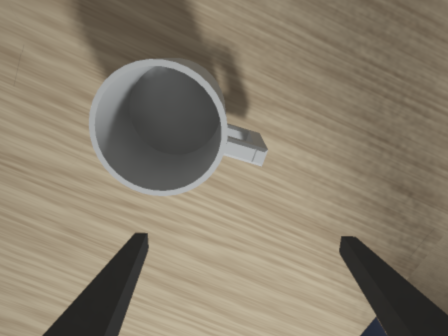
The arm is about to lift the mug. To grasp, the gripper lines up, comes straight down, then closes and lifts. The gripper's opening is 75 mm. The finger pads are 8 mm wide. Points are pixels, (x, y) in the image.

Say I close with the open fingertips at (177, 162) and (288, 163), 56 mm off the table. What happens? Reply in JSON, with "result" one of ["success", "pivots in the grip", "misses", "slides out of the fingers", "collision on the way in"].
{"result": "success"}
